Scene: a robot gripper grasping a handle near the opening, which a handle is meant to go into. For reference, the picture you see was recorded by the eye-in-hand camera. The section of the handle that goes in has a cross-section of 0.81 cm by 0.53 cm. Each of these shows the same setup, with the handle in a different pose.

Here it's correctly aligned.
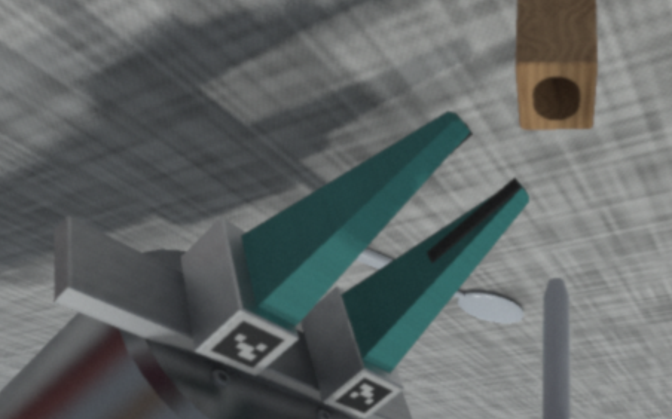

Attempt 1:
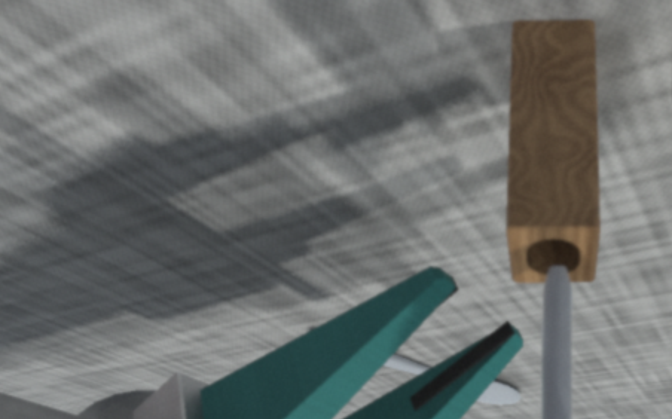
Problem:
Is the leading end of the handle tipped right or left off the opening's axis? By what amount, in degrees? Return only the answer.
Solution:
0°
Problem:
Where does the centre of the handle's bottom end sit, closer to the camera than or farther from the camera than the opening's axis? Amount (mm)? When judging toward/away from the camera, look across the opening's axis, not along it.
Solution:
Closer, 3.6 mm
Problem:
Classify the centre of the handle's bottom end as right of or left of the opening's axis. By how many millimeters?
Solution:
Right, 0.8 mm

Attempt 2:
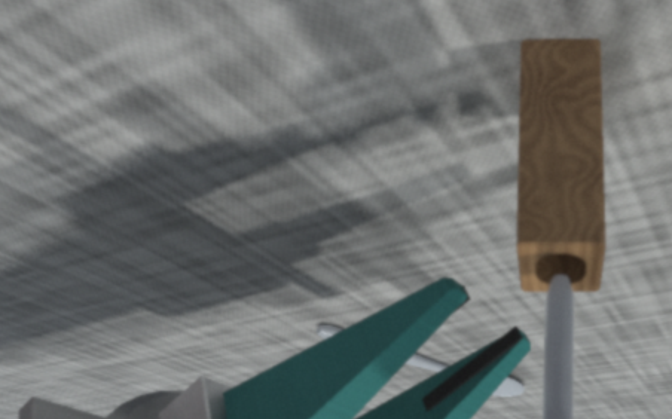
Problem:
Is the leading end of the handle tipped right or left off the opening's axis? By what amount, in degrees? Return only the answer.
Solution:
Right, 1°
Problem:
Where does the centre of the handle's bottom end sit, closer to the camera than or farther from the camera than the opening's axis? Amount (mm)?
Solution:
Closer, 3.8 mm
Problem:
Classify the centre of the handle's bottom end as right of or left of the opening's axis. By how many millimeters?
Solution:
Left, 0.2 mm

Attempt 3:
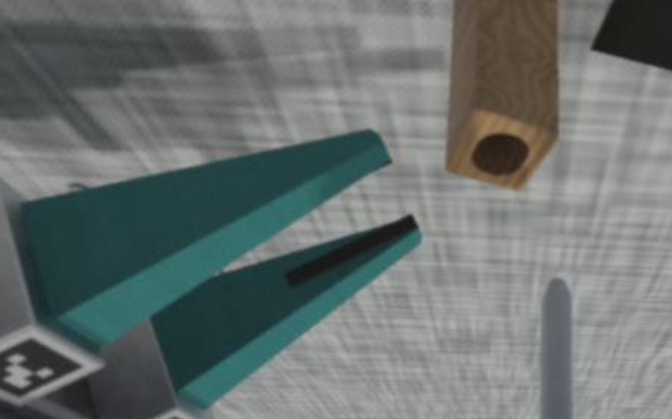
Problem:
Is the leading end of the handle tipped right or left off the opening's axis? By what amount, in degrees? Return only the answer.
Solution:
0°
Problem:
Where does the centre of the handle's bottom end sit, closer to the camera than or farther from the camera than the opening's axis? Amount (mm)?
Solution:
Farther, 8.6 mm
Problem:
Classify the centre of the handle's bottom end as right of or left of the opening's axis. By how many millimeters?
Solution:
Right, 11.7 mm

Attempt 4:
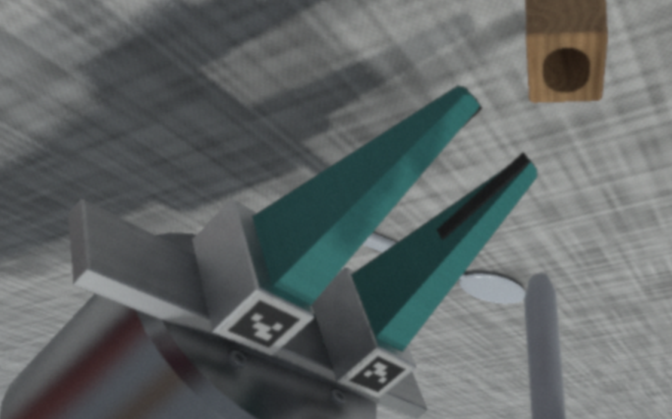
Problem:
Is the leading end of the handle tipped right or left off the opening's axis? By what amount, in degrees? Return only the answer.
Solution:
Left, 3°
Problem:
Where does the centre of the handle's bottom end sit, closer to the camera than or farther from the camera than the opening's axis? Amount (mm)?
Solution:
Closer, 3.2 mm
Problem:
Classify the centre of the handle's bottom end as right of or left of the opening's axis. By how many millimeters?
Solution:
Left, 7.1 mm
